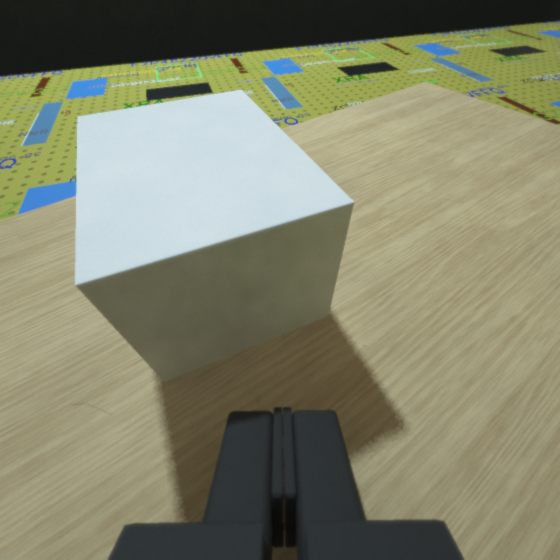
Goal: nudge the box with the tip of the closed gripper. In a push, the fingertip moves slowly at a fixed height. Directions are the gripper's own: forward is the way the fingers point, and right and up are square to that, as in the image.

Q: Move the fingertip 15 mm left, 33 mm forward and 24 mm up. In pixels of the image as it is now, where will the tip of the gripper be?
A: (241, 310)

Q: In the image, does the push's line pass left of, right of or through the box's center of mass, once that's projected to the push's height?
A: Through it

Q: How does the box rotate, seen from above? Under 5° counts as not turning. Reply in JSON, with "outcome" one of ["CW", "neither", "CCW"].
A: {"outcome": "neither"}
